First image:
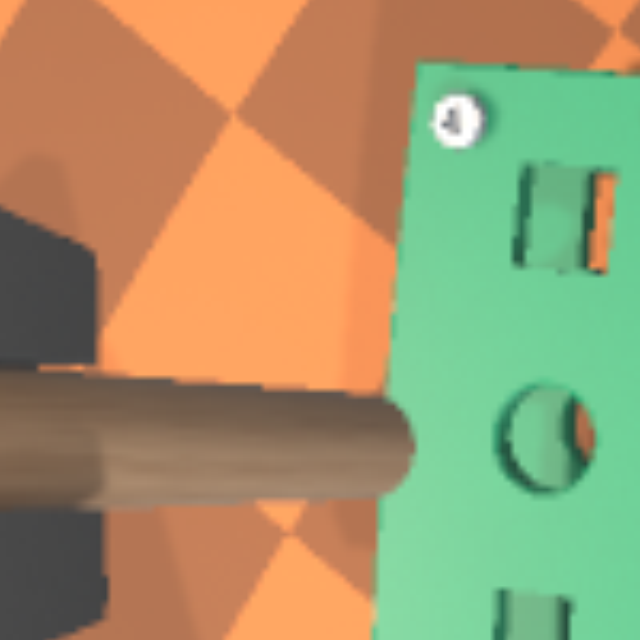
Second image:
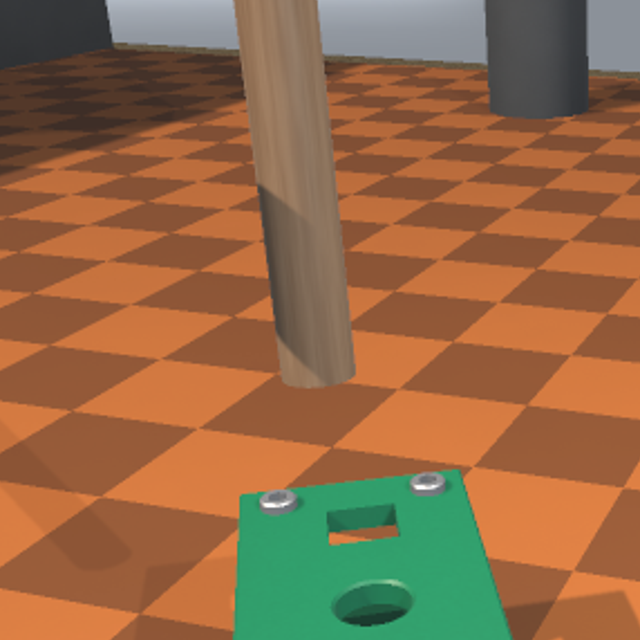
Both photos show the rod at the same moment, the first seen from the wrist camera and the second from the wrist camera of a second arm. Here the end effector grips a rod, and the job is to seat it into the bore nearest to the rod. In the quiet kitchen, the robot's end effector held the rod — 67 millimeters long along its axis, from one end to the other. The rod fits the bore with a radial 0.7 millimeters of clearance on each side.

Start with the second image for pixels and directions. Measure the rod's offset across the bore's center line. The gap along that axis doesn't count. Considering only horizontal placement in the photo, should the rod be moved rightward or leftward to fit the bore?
It should be moved rightward.
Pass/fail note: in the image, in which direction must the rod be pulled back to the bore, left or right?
Right
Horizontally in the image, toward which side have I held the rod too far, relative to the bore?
The left.
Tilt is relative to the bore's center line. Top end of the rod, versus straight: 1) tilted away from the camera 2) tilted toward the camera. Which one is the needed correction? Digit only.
2
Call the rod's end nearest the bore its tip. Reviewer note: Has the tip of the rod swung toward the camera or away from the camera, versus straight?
The tip has swung 4° toward the camera.
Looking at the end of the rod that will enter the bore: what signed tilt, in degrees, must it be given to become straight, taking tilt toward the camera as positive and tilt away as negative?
-4°
